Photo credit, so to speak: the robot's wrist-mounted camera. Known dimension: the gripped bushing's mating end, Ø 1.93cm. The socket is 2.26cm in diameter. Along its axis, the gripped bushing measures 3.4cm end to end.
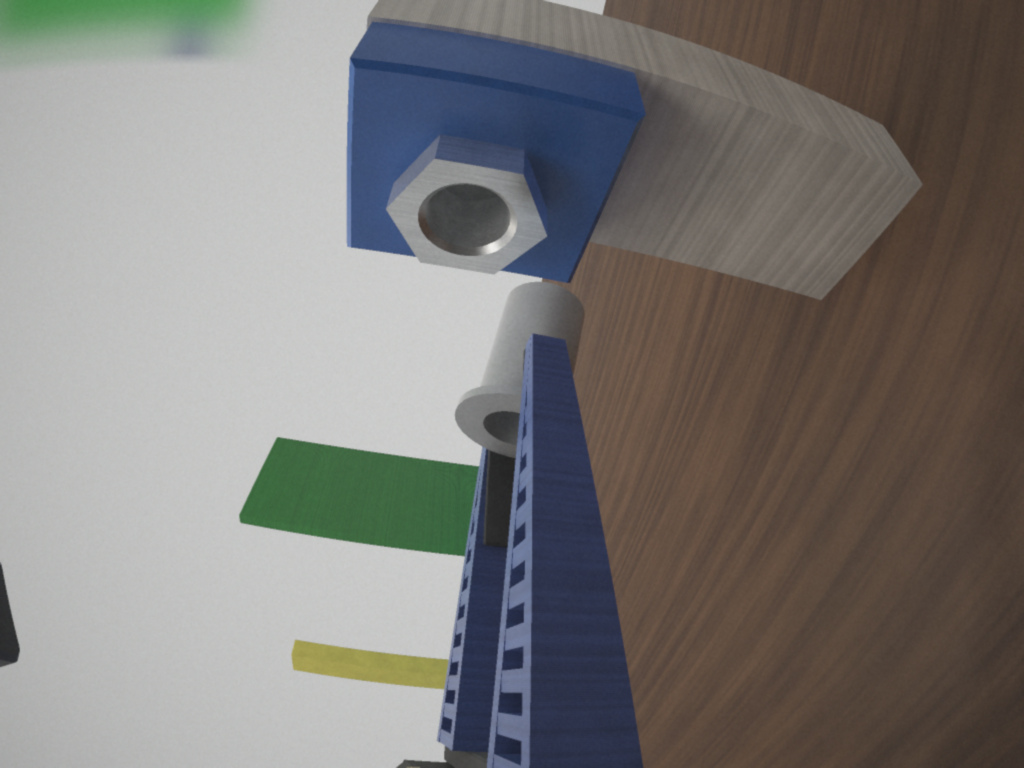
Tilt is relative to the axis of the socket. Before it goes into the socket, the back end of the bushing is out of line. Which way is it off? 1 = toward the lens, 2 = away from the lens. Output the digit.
1

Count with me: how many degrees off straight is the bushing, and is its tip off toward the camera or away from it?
2 degrees, away from the camera.

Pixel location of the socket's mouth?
(467,221)

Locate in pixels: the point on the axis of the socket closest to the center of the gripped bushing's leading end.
(457,291)

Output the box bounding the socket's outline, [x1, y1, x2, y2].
[424, 188, 510, 251]

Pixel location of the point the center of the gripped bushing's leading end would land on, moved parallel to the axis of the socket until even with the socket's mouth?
(545,240)

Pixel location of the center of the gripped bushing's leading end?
(545,310)

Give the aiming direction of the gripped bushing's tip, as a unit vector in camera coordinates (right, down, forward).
[0.21, -0.81, 0.55]

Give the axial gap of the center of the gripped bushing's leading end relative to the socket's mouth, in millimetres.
24.4 mm

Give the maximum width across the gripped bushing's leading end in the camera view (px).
80 px

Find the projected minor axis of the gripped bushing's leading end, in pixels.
53 px

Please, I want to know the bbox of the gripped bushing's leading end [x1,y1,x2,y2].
[506, 281, 584, 336]

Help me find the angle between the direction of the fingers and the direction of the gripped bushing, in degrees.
11 degrees

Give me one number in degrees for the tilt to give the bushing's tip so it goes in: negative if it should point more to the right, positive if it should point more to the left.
+10°

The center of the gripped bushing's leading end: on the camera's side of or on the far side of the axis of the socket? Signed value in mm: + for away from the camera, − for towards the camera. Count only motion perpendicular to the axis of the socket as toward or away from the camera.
+4.7

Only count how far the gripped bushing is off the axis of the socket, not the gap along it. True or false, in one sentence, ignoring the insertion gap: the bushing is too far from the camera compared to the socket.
True, it is too far from the camera.

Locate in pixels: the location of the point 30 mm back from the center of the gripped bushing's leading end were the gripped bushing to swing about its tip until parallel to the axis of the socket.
(543,421)

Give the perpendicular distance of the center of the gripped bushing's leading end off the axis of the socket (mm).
21.5 mm
